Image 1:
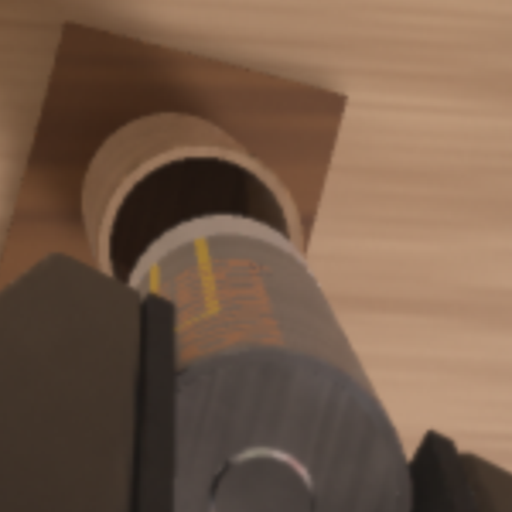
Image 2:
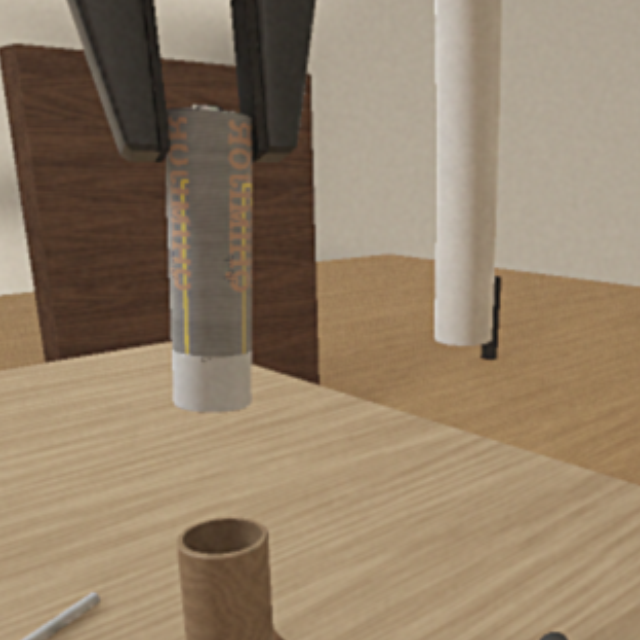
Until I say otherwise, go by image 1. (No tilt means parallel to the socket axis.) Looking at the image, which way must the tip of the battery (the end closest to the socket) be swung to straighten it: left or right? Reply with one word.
left

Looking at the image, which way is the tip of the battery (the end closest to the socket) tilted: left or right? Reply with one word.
right

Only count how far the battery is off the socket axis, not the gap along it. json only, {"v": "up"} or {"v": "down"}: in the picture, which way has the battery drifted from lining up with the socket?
{"v": "down"}

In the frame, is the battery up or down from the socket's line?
It's down from the line in the frame.

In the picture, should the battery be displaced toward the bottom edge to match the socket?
No

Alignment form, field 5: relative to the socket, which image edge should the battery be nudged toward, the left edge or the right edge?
Right edge

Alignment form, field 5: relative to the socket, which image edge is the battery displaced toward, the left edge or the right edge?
Left edge
